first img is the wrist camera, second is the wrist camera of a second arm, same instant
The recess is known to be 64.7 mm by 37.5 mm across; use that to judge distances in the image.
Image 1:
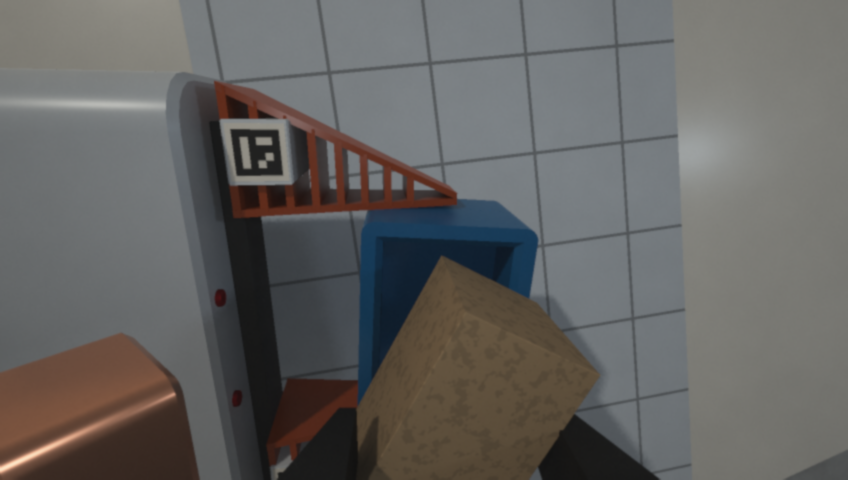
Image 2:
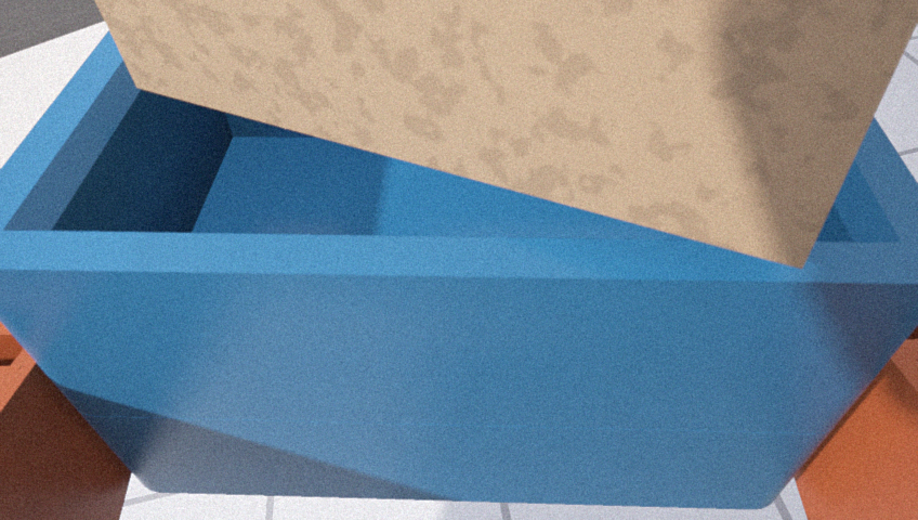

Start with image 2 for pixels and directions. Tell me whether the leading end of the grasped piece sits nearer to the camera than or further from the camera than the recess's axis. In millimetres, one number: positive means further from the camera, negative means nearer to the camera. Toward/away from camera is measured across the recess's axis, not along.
-0.3
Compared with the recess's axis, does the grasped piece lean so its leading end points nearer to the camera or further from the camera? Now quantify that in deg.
0 degrees
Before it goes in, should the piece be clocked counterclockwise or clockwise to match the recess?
counterclockwise
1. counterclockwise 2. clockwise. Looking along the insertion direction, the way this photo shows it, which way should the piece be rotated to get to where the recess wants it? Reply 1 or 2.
1
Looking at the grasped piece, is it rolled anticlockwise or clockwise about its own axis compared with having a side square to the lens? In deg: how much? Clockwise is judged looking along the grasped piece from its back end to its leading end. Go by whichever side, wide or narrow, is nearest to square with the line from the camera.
26 degrees clockwise
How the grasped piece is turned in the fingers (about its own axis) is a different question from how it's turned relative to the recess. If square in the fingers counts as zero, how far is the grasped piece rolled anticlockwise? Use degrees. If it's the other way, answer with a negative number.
-27
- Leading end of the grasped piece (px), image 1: (441, 363)
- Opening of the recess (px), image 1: (441, 348)
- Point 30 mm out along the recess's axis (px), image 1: (455, 418)
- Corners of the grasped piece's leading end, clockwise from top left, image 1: (441, 255), (536, 302), (440, 456), (349, 421)
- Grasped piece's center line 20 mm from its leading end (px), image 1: (450, 405)
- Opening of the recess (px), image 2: (452, 84)
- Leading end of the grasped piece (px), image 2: (488, 62)
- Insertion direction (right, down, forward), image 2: [0.02, 0.68, 0.74]
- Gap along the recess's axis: 2.5 mm
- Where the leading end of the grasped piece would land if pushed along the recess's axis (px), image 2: (488, 85)
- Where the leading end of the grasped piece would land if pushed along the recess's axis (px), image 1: (440, 358)
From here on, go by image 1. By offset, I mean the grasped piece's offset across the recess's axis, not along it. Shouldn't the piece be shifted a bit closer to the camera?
Yes
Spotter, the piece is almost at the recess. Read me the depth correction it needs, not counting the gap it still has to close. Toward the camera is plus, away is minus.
+3.4 mm
